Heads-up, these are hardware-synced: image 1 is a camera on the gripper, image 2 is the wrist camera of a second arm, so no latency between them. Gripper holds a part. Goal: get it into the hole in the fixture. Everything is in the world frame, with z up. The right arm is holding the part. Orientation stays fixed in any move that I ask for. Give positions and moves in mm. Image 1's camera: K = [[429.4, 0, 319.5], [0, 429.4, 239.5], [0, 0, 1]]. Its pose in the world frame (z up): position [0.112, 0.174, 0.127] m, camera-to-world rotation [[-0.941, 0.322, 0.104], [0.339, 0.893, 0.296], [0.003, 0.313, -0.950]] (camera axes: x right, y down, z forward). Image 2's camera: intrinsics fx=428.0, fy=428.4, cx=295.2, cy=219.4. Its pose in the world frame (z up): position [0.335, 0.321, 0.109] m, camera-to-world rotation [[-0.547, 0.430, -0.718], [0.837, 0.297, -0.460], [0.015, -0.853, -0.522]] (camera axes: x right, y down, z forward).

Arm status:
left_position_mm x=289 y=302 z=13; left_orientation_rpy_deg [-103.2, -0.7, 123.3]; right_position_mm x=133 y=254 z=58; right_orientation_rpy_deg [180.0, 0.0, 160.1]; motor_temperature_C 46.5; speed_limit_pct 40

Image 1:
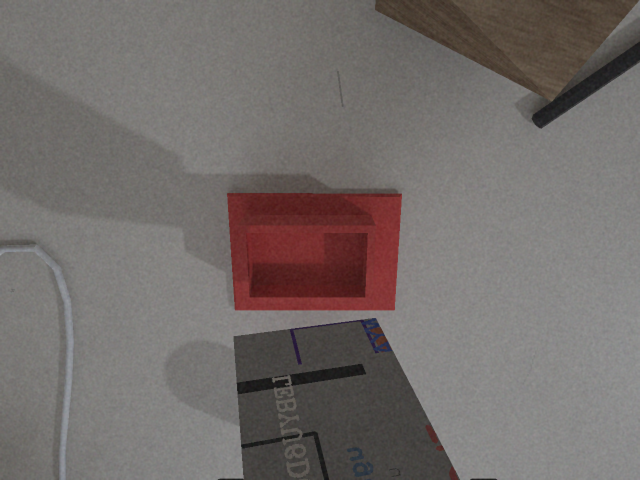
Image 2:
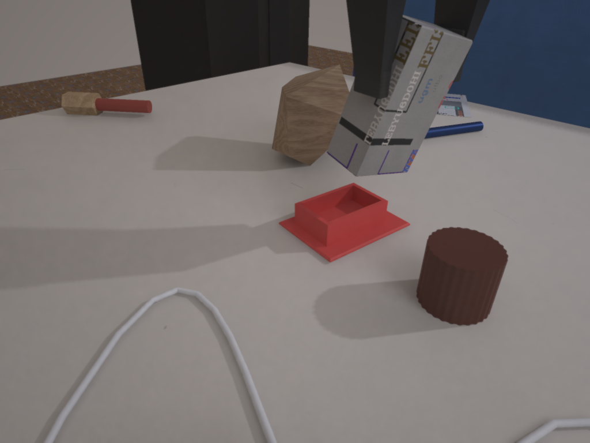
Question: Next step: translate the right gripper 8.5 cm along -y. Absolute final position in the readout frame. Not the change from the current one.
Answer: x=133 y=169 z=58

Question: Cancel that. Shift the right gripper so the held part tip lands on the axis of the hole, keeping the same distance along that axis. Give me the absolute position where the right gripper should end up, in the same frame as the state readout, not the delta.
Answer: x=128 y=238 z=58

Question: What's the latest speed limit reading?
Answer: 40%
